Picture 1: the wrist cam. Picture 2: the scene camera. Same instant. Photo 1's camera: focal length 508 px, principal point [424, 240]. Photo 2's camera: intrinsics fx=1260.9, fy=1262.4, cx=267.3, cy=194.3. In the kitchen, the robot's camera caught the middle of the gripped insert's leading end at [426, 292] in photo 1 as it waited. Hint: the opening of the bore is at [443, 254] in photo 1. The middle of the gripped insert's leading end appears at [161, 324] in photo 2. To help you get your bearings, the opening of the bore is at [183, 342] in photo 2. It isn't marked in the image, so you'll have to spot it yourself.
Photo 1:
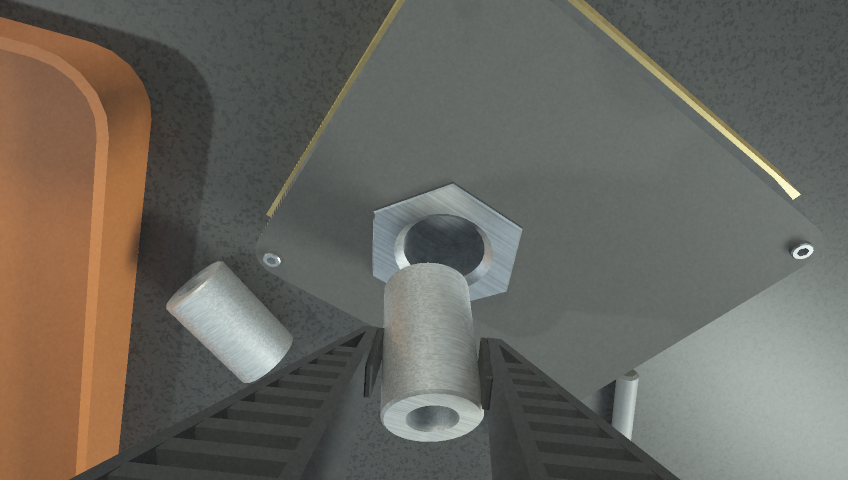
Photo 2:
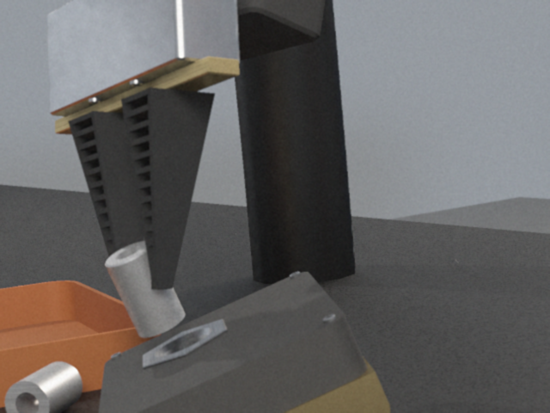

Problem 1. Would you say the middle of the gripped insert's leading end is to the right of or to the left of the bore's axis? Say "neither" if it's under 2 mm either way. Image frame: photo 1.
Left
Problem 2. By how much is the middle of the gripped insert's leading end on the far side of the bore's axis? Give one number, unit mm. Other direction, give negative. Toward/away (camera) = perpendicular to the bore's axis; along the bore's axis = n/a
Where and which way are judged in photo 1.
3.7
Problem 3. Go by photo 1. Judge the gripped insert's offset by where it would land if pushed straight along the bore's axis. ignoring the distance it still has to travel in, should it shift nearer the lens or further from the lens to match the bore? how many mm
nearer the lens, 3.7 mm
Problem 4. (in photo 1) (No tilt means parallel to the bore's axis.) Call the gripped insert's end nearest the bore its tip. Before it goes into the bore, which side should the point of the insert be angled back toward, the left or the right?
It should be angled back toward the right.
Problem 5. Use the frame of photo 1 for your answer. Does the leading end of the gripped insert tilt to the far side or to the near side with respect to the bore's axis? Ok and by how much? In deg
5 degrees to the near side
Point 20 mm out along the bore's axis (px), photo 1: [437, 314]
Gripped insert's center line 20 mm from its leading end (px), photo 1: [429, 366]
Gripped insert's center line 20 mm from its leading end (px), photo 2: [140, 279]
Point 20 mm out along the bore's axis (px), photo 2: [162, 295]
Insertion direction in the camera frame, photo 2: [0.40, 0.91, 0.12]
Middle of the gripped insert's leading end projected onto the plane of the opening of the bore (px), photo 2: [172, 346]
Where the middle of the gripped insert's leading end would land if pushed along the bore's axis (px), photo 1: [429, 264]
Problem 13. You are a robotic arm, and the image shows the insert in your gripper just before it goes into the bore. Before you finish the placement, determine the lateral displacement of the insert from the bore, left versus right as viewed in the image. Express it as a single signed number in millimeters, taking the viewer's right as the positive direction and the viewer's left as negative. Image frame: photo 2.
-4.7 mm
